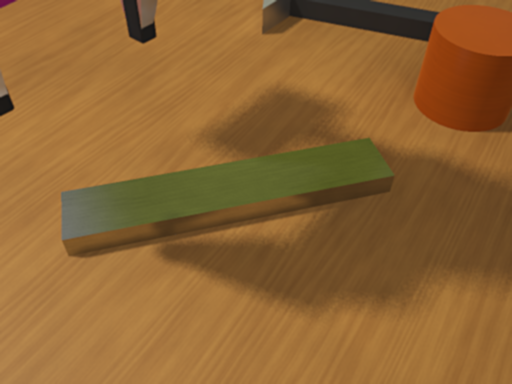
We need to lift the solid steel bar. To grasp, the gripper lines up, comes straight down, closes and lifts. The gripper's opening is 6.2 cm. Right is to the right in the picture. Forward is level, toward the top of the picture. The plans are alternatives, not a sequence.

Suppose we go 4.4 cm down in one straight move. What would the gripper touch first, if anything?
Nothing

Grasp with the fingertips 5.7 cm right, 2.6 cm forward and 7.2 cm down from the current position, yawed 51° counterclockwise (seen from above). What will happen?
A finger hits the solid steel bar on the way in.

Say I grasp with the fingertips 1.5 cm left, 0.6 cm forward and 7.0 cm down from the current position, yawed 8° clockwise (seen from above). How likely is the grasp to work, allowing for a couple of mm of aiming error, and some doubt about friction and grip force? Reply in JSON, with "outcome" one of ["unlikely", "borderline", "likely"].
{"outcome": "unlikely"}
